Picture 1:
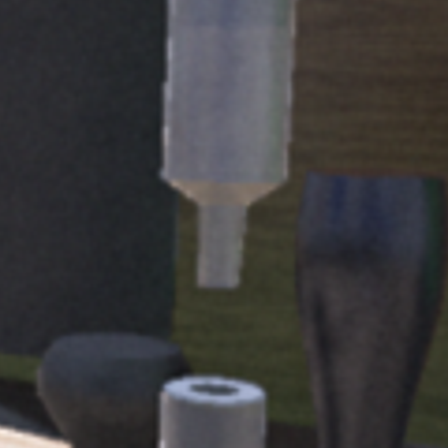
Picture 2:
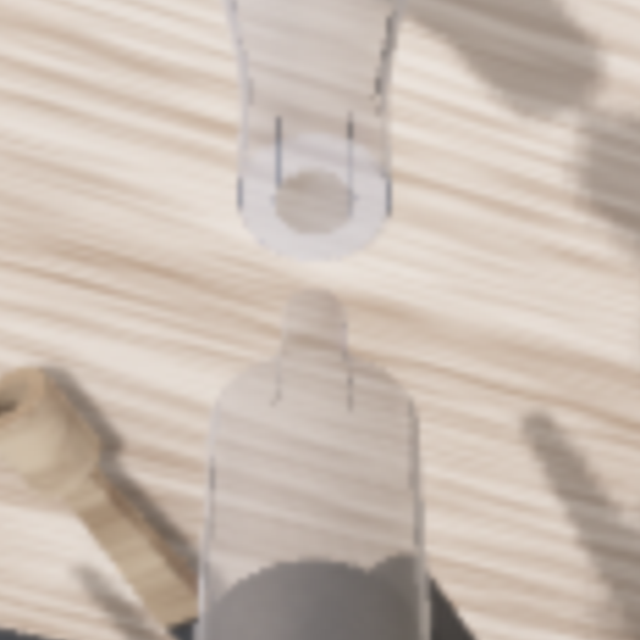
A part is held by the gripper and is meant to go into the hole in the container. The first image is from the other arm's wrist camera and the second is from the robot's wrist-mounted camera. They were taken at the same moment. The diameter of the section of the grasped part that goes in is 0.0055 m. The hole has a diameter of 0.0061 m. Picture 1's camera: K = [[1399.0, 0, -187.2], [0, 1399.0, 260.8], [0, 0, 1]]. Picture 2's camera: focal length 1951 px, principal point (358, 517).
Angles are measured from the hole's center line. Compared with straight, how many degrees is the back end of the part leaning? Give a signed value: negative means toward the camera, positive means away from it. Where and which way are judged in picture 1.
+1.9°
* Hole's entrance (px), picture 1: (214, 389)
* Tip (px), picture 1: (218, 285)
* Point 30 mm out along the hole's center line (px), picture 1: (225, 141)
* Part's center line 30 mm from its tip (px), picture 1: (230, 32)
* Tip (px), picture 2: (314, 312)
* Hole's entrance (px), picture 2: (314, 202)
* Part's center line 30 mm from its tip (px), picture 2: (313, 623)
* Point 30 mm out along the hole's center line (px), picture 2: (314, 484)
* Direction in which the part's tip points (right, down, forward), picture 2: [-0.02, -0.70, 0.72]
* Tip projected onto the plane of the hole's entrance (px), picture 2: (314, 202)
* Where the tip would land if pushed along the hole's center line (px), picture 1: (214, 389)
